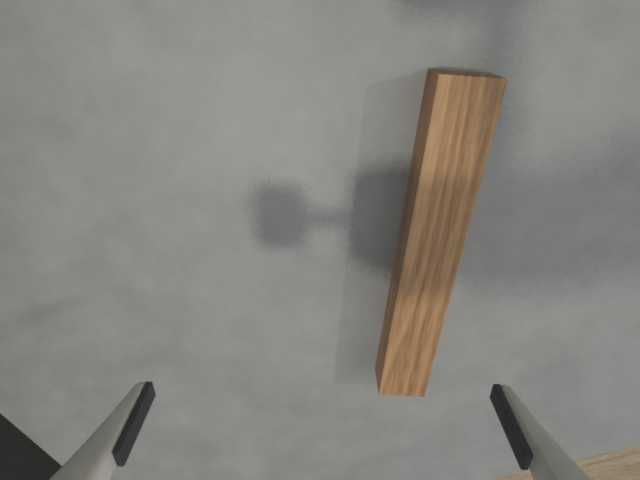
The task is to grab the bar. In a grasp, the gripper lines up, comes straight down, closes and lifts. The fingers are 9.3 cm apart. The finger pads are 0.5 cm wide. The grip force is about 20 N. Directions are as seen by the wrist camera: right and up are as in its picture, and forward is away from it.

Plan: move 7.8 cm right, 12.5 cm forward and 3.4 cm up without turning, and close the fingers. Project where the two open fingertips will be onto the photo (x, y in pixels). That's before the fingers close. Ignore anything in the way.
(375, 251) and (536, 252)

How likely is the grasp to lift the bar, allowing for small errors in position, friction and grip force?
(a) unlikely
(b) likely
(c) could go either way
b
